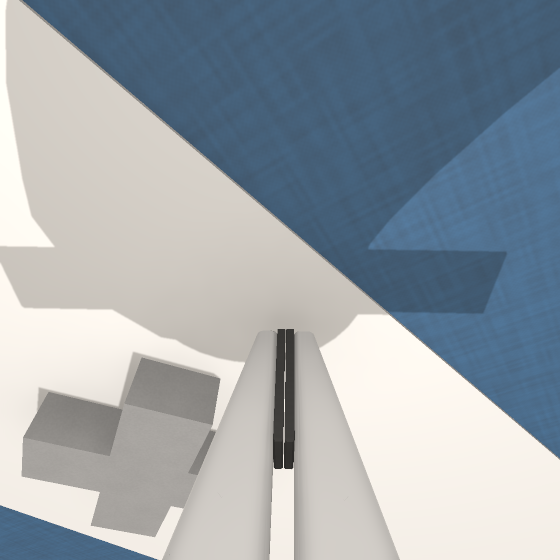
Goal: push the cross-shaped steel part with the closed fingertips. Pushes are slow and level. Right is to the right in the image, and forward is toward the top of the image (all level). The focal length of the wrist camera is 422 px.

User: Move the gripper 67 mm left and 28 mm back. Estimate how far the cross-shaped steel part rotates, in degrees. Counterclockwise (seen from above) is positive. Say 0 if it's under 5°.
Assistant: 30

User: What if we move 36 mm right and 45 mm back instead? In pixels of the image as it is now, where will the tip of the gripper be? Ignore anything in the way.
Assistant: [384, 431]
